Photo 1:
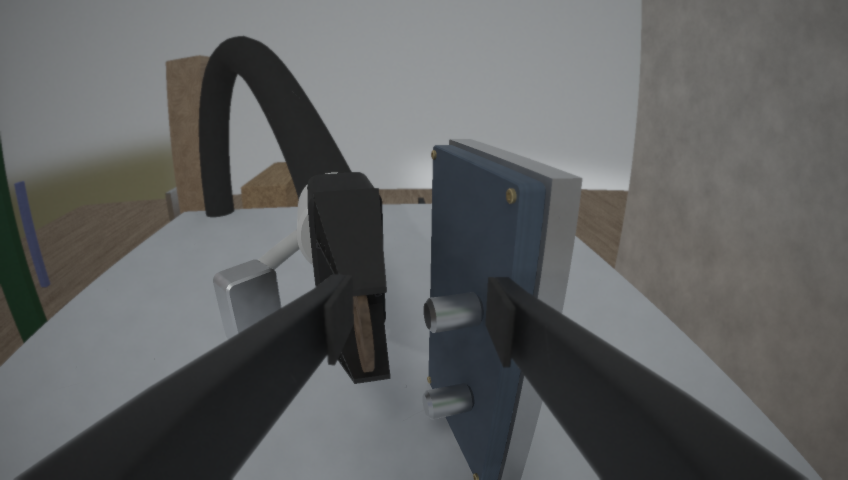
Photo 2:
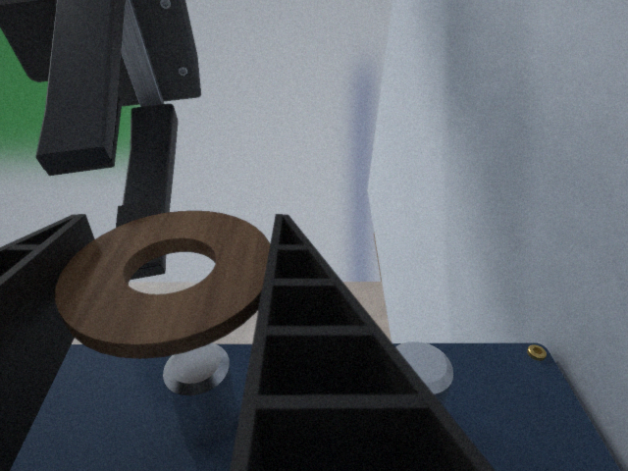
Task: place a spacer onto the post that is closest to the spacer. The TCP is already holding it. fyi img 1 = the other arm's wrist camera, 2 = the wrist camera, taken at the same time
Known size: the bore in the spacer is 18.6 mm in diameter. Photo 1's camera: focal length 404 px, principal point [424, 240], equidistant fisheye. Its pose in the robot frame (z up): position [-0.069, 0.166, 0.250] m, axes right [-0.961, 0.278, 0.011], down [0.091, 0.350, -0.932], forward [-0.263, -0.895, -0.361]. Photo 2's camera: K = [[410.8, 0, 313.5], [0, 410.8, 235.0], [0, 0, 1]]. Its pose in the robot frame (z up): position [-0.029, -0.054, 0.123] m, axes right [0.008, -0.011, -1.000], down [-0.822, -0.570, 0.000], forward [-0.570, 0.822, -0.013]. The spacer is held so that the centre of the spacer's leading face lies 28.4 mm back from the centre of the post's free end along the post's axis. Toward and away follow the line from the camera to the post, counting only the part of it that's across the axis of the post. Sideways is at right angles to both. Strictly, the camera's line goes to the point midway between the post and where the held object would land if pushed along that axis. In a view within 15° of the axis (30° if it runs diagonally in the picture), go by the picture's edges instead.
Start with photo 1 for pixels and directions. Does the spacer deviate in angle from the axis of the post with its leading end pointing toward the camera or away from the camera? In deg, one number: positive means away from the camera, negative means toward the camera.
0.0
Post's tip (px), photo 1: [427, 316]
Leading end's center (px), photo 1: [366, 323]
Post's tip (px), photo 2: [195, 362]
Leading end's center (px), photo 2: [174, 278]
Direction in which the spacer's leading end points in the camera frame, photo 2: [-0.01, 0.82, 0.57]
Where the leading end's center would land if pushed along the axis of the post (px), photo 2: [195, 363]
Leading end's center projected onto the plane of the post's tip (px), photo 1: [426, 315]
